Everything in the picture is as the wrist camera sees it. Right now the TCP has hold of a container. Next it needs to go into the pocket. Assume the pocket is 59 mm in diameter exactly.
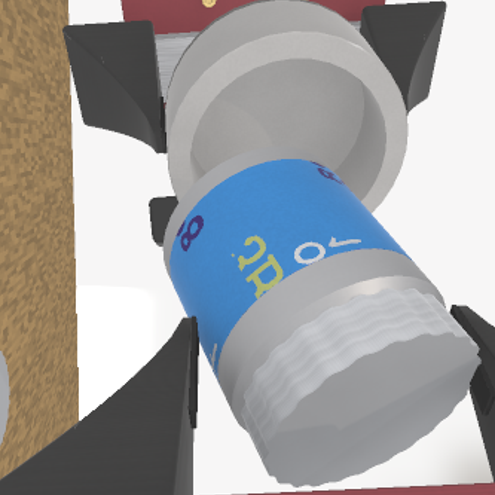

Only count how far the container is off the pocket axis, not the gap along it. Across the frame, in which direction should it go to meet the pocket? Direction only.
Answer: right

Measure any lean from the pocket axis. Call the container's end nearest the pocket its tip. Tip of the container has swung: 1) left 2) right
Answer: 1

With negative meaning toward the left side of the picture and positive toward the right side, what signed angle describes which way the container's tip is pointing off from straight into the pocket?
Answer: -14°

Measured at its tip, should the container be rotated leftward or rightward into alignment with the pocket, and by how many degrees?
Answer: Rightward, 14°

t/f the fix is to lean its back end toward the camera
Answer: true

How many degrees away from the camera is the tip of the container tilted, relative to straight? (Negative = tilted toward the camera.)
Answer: -8°

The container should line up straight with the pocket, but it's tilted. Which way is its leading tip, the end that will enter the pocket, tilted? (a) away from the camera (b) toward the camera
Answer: b
